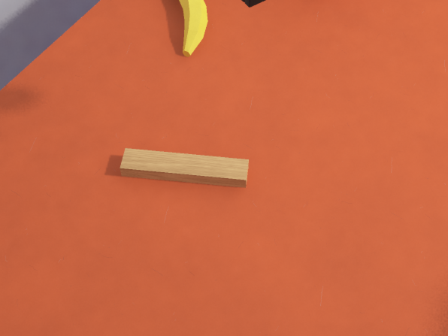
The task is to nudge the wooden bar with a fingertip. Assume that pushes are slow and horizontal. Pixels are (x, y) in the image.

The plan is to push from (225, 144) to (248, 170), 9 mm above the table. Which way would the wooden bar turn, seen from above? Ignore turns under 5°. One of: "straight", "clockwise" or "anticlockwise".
clockwise
